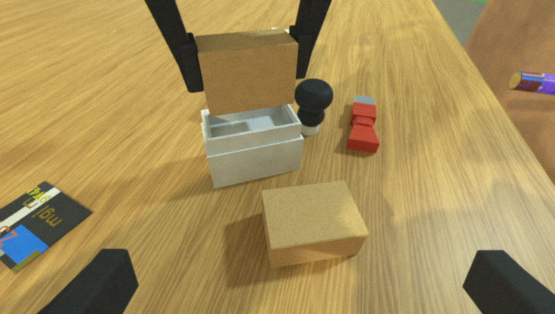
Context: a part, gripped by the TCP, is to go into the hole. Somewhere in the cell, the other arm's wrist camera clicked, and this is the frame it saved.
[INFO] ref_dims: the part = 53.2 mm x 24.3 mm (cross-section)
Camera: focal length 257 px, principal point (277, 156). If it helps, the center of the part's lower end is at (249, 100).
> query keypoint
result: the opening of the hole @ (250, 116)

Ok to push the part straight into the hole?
Yes. It's lined up and straight, so guide it straight in.
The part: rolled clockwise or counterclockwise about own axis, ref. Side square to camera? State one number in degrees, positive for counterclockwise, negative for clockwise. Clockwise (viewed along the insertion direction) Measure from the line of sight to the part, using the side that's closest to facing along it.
11
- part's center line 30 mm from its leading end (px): (246, 54)
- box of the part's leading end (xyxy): [206, 86, 292, 116]
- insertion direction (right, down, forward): [-0.02, 0.71, 0.70]
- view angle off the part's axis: 58 degrees
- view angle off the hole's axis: 54 degrees
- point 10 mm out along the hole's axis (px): (249, 104)
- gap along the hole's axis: 13 mm
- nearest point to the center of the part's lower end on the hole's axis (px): (249, 100)
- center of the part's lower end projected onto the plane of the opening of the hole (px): (250, 116)
